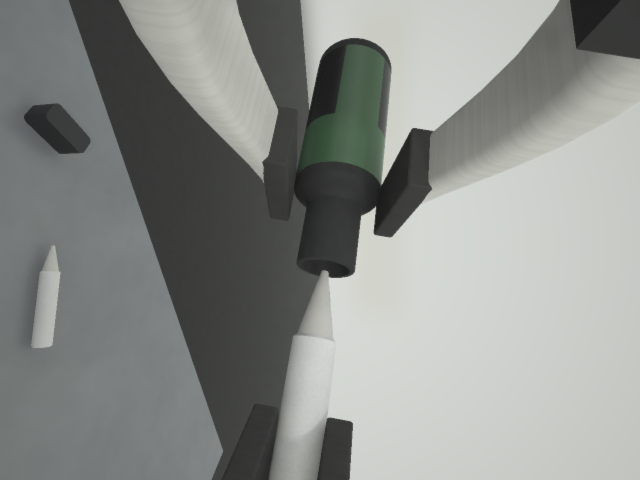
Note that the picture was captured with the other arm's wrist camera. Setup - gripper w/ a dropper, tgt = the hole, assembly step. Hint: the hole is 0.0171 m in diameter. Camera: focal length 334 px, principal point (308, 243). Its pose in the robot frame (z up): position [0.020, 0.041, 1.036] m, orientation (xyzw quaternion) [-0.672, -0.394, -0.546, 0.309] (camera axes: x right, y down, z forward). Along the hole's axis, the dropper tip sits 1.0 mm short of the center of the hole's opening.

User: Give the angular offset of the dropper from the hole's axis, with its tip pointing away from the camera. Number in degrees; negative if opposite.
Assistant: 0
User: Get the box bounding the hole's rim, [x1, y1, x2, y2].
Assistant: [301, 259, 349, 276]
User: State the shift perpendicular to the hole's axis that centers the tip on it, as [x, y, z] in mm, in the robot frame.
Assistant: [0.0, 0.0, 0.0]
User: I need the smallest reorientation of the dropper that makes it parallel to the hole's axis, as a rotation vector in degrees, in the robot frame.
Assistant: [0, 0, 0]
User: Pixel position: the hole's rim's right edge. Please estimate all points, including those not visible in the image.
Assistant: (349, 272)
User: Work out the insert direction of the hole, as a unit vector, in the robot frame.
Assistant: [-0.59, 0.80, 0.06]
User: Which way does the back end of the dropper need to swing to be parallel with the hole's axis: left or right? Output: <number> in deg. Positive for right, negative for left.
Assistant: 0
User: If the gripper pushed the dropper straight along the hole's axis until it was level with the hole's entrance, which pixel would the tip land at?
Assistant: (325, 268)
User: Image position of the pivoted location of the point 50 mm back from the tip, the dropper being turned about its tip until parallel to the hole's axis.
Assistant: (300, 434)
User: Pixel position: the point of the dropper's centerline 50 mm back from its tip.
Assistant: (300, 434)
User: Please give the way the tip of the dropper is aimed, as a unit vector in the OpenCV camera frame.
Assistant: [0.16, -0.91, 0.38]
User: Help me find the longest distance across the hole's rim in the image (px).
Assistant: 49 px
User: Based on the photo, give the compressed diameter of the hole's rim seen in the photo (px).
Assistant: 15 px
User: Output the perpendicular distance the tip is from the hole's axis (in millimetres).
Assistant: 0 mm
